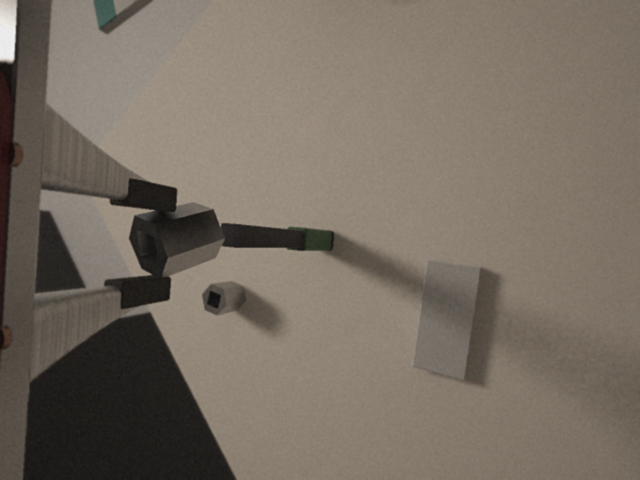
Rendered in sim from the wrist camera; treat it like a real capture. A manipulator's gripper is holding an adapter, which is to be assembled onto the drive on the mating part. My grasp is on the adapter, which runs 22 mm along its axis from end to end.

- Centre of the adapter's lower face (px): (205, 230)
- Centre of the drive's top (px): (230, 235)
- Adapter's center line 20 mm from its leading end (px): (153, 245)
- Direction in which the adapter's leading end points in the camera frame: [0.57, -0.28, 0.77]
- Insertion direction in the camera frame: [0.40, 0.01, 0.92]
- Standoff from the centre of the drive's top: 14 mm
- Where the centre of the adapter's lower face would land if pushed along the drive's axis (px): (230, 231)
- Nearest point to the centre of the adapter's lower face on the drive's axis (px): (205, 234)
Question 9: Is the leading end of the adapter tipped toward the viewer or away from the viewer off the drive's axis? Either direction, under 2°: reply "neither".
Toward
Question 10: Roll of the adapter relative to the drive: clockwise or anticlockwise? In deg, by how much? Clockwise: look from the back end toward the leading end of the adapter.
Clockwise, 10.5°
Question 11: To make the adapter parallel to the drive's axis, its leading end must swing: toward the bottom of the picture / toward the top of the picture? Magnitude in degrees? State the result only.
Down, 17.5°
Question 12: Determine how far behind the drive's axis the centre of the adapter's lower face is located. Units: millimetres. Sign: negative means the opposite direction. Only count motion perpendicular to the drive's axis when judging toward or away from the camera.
0
